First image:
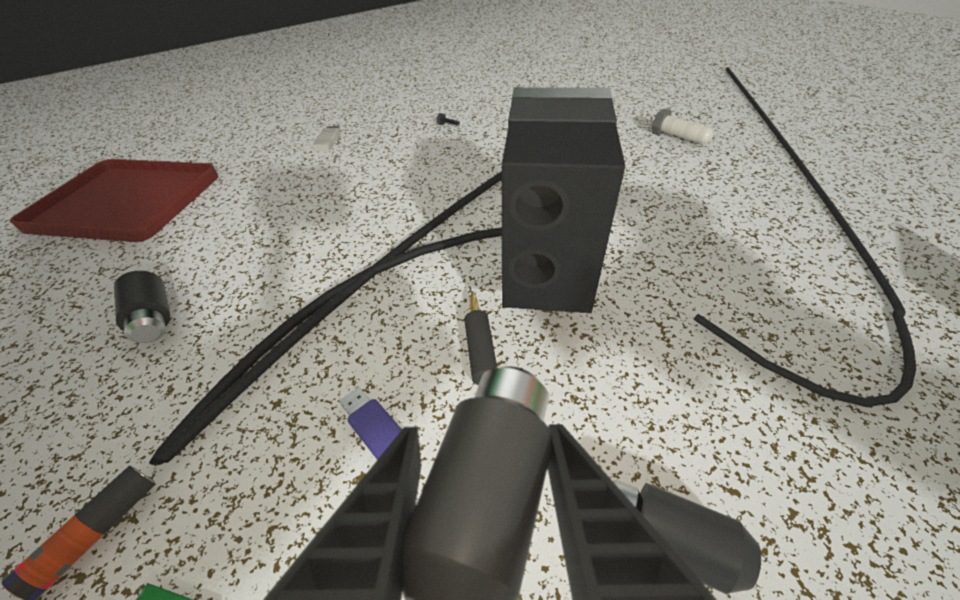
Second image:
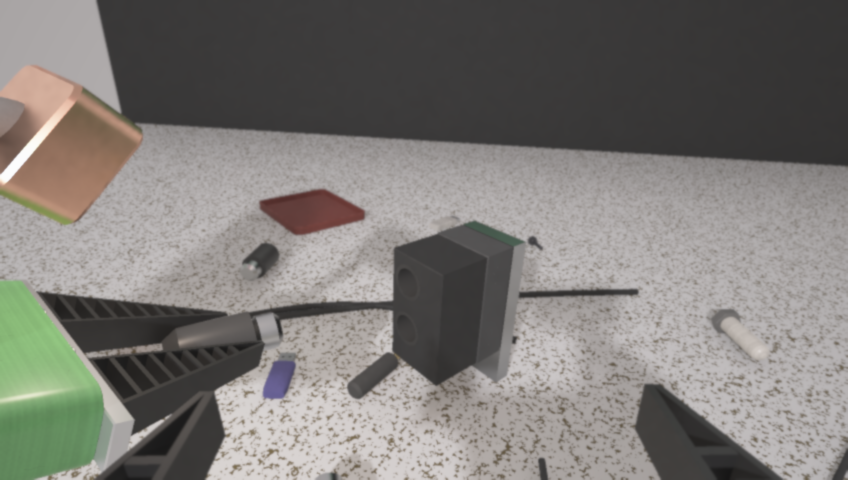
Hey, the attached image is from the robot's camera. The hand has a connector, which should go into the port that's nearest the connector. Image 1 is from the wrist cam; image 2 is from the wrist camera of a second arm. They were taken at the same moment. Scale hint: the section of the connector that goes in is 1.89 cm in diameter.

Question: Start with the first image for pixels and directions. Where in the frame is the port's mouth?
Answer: (539,206)

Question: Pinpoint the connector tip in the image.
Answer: (517,380)

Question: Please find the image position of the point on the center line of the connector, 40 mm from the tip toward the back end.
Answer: (468,536)

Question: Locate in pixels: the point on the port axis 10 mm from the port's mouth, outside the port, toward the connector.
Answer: (538,220)

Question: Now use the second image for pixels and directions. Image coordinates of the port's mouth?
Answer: (407,282)

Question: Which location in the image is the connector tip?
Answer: (279,328)

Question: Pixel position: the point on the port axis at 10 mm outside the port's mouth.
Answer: (395,287)

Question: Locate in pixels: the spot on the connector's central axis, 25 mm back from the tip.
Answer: (230,341)

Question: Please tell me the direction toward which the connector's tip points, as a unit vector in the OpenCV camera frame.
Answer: [0.86, -0.19, 0.47]

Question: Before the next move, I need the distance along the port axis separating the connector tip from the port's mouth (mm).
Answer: 84.8 mm

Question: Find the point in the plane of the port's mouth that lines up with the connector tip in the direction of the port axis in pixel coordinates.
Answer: (404,280)

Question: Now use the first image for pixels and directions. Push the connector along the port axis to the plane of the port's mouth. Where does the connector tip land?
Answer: (530,205)

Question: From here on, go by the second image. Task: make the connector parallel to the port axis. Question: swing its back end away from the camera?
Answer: no

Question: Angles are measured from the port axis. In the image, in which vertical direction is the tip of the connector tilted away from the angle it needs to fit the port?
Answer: Down

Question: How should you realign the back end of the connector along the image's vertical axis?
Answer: Tilt it down

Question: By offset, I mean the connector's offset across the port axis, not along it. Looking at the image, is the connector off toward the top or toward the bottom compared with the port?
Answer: It's off toward the top of the image.

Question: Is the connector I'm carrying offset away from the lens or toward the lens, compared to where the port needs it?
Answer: It's offset away from the lens.
